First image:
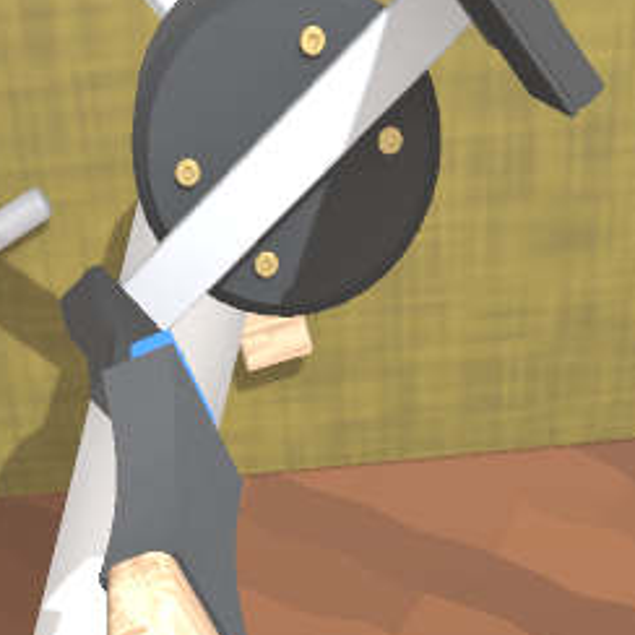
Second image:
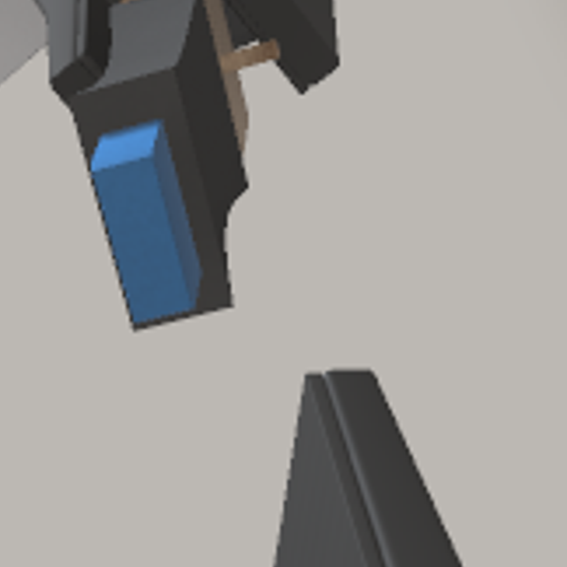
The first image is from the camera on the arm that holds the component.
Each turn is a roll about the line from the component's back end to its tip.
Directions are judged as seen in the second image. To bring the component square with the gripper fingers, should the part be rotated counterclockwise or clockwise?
Counterclockwise

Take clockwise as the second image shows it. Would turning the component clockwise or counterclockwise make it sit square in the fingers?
Counterclockwise

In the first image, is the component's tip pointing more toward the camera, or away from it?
Away

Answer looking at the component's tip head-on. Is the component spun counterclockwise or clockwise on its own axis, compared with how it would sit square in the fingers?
Clockwise
